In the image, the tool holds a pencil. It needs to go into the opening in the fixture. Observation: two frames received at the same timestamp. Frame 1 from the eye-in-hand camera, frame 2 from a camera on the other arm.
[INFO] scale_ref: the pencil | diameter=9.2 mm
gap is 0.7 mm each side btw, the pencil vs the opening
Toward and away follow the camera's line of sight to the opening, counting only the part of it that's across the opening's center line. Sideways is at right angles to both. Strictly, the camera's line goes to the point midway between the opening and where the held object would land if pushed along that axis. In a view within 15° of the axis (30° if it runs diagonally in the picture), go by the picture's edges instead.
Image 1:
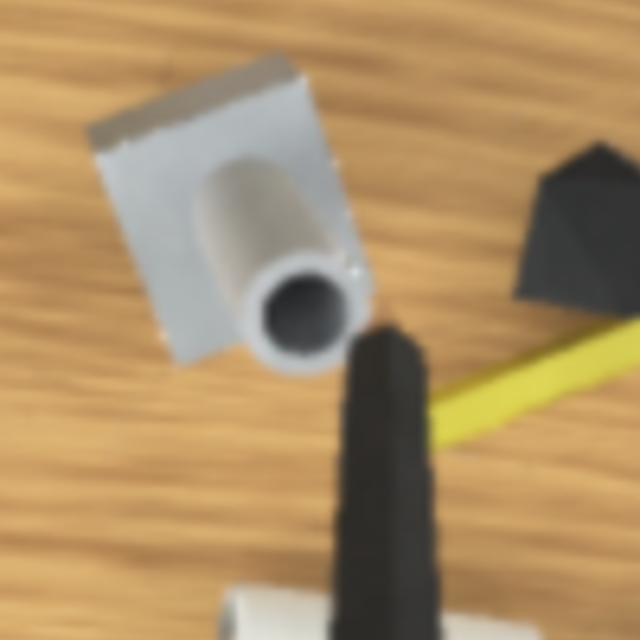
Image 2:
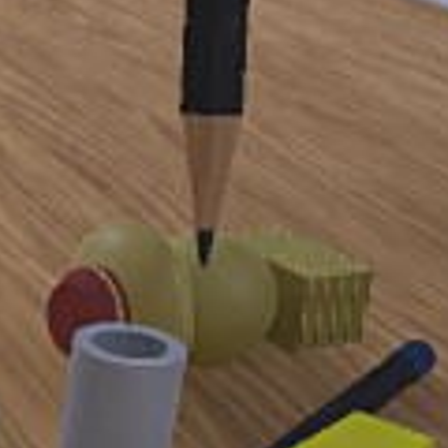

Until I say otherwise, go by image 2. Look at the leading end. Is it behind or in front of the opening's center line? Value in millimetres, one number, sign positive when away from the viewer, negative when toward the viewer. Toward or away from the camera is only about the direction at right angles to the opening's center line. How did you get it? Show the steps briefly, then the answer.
Image 2: leading end at (203, 266), opening at (130, 344)
Image 1: leading end at (384, 306), opening at (305, 314)
Let g be the gap along the axis, d the offset away from image 2's camera, and s the offset to the right in image 2
s ≈ 8.0 mm
In image 2 it looks 11.5 mm out along the axis: 0.94 g + 0.35 d - 0.01 s = 11.5
In image 1 it looks 3.4 mm out along the axis: 0.37 g - 0.84 d - 0.39 s = 3.4
Solving: g = 13.1 mm, d = -2.0 mm
Final answer: -2.0
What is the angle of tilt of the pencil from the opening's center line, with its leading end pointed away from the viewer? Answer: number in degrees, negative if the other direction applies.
-11
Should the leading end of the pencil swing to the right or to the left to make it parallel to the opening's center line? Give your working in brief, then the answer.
Leading end at (203, 266)
30 mm back along its center line: (215, 31)
If it were straight, that would be at (242, 36)
The difference has a component of 26.8 px to the left
At about 8.02 px/mm, that's 26.8 / 8.02 = 3.3 mm
Its tail end leans asin(3.3 / 30) = 6° that way, so its leading end points to the right
Final answer: left
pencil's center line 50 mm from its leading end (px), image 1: (384, 475)
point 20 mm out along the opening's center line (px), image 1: (338, 373)
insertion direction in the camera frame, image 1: [-0.22, -0.53, 0.82]
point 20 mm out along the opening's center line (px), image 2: (151, 203)
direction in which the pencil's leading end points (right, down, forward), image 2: [-0.02, 0.97, 0.23]
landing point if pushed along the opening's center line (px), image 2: (187, 358)
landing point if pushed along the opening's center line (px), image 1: (359, 271)
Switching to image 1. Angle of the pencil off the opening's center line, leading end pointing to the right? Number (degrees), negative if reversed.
10
